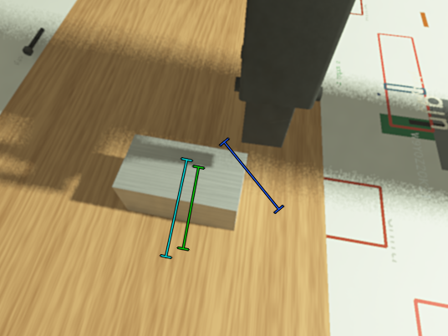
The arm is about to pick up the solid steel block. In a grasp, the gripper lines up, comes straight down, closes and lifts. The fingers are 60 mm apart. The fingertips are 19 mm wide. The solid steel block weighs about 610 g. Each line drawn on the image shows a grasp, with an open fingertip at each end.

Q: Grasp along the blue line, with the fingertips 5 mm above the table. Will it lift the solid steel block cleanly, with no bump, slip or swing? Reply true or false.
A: false
